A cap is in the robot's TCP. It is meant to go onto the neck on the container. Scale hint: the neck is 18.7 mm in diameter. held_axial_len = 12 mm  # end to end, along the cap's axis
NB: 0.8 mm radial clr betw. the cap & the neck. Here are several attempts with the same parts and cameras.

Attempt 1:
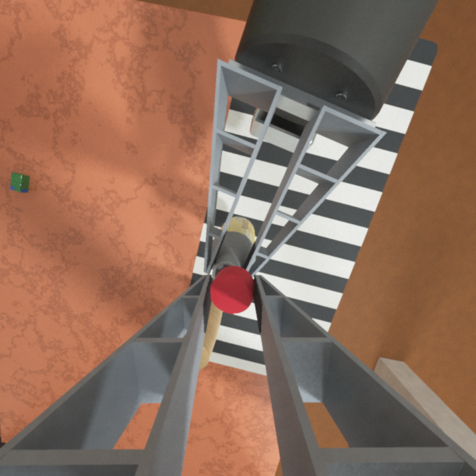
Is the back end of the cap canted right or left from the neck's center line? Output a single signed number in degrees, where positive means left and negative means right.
6
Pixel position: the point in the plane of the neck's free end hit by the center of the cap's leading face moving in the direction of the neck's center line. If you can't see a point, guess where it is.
(236, 276)

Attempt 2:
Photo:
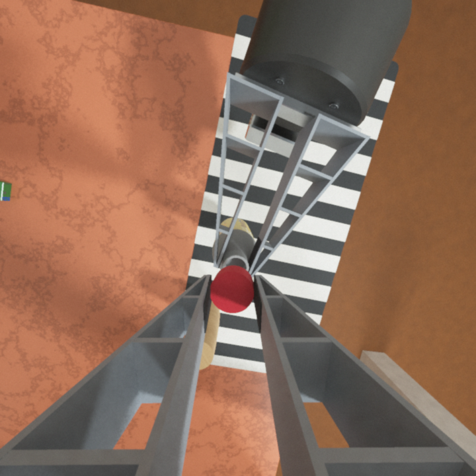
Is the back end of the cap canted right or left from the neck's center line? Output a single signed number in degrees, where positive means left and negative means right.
6
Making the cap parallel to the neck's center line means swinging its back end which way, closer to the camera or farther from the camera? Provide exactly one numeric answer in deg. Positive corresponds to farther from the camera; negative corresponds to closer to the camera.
5
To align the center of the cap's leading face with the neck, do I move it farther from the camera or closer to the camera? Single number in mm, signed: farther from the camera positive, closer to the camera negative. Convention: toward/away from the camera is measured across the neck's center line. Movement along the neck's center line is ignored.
-1.9
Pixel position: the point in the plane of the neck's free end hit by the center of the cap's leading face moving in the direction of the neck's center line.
(233, 270)

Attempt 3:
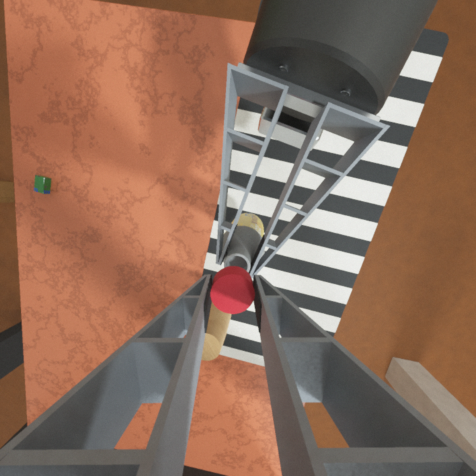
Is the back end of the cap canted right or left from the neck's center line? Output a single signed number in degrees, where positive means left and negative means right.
-7
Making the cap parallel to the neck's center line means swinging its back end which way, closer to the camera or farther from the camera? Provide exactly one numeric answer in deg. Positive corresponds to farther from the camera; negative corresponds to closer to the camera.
2
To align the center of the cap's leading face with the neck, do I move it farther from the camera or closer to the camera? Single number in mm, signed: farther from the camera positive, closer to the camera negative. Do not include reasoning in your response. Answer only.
-3.0
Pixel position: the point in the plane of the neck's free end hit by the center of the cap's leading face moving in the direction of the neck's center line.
(236, 270)

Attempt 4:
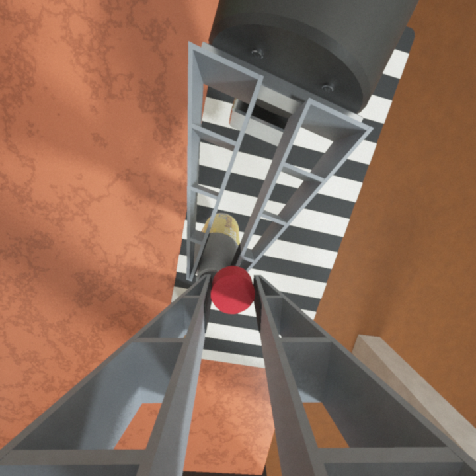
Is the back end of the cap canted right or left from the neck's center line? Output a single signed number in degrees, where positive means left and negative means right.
-2
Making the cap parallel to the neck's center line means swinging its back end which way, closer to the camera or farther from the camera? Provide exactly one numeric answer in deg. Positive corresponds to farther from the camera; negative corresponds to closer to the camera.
2
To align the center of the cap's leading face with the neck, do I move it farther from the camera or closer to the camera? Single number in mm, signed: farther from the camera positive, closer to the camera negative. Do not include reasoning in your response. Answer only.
2.1
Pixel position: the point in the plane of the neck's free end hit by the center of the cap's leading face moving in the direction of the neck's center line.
(232, 281)

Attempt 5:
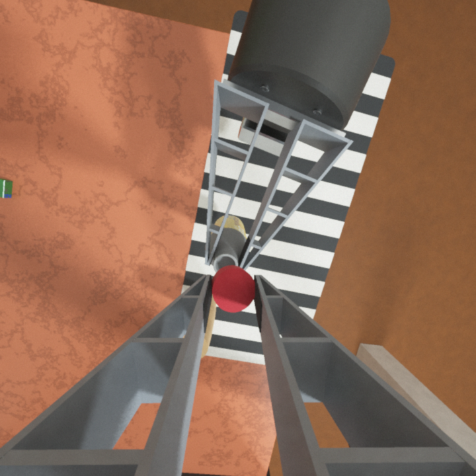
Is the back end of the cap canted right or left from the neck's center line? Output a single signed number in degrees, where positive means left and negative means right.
-8
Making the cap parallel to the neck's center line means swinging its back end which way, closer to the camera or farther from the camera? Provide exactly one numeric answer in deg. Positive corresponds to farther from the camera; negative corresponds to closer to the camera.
15
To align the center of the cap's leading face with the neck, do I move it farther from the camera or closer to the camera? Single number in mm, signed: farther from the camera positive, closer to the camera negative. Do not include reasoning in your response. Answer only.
0.3
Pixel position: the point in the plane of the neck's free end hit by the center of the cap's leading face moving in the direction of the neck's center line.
(231, 265)

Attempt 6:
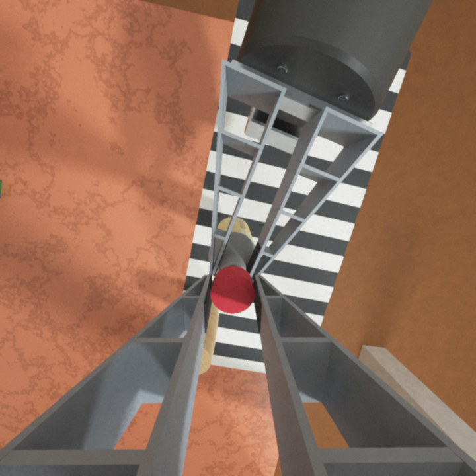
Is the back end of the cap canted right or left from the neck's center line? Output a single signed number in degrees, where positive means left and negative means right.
0
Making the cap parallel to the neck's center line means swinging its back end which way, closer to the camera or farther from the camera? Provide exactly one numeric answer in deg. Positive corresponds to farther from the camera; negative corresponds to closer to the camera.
0
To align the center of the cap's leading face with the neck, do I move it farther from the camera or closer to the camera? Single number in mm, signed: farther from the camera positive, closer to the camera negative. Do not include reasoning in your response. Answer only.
0.0
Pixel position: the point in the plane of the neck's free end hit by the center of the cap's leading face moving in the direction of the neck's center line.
(232, 276)

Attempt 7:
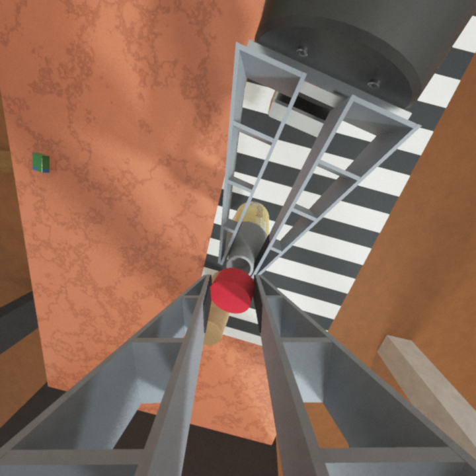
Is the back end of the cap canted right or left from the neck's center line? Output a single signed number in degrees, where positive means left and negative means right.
8
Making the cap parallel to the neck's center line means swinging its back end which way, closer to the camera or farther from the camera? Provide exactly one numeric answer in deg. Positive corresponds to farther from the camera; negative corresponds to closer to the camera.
-9
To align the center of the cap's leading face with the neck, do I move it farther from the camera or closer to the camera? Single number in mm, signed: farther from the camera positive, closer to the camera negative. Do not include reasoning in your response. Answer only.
-0.7
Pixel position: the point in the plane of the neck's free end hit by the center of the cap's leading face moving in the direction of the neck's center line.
(239, 268)

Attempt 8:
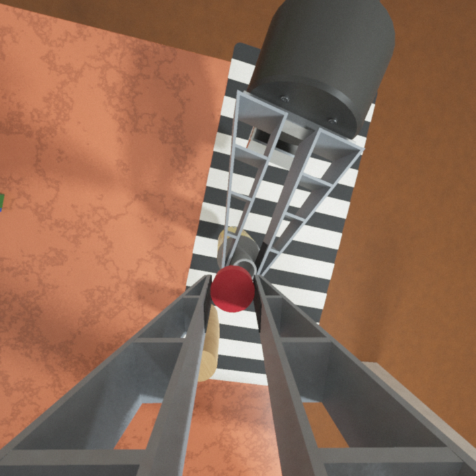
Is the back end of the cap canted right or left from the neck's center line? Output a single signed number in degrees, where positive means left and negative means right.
3
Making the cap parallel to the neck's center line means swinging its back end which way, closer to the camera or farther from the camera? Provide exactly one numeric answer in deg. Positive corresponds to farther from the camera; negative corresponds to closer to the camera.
7
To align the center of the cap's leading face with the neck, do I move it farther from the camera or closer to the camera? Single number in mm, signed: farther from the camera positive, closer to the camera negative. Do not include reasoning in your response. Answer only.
2.4
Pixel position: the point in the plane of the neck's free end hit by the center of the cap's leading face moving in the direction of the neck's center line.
(230, 271)
